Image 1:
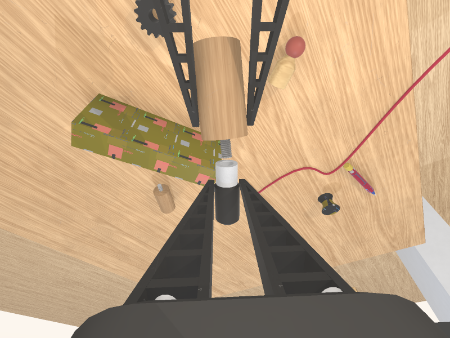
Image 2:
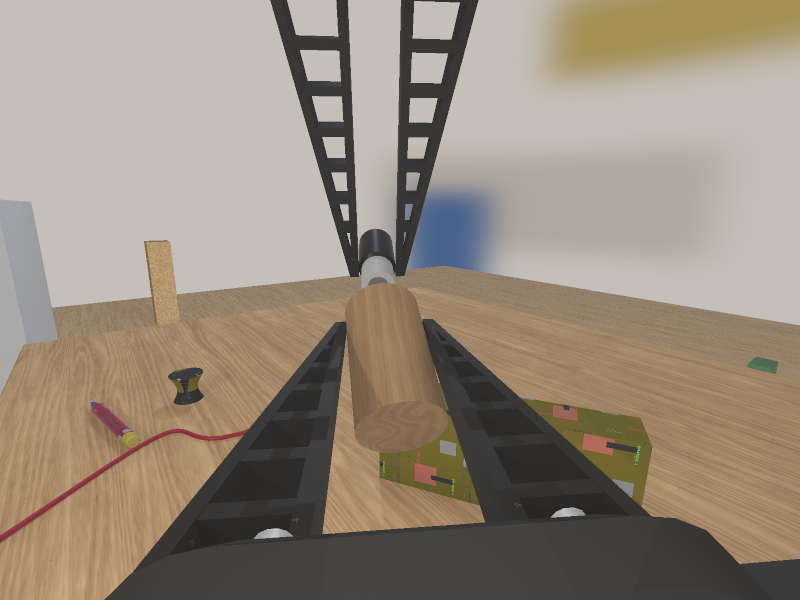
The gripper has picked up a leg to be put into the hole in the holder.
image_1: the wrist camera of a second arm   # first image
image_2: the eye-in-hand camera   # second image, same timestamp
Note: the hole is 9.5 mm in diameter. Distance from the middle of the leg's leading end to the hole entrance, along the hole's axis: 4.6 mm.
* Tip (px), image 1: [226, 157]
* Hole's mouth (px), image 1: [226, 163]
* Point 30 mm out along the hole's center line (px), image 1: [225, 121]
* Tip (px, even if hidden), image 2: [378, 290]
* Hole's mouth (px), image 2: [378, 285]
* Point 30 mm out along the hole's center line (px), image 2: [380, 323]
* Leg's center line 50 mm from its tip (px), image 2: [392, 374]
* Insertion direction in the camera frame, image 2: [-0.08, -0.56, 0.83]
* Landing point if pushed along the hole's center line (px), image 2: [377, 285]
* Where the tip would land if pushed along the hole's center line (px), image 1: [226, 163]
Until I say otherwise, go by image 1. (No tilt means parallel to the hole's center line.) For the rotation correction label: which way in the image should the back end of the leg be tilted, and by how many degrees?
Right, 5°
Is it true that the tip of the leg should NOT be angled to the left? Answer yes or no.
no
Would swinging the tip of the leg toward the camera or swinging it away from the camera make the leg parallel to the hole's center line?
Away
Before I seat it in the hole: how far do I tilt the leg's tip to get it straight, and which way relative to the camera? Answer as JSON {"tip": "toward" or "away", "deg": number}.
{"tip": "away", "deg": 7}
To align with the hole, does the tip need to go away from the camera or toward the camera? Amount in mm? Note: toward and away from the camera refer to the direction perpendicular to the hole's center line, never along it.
Away, 0.3 mm
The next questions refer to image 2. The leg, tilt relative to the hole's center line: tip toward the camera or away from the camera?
Toward
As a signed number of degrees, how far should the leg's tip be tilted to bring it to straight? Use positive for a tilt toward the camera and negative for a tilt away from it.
-8°
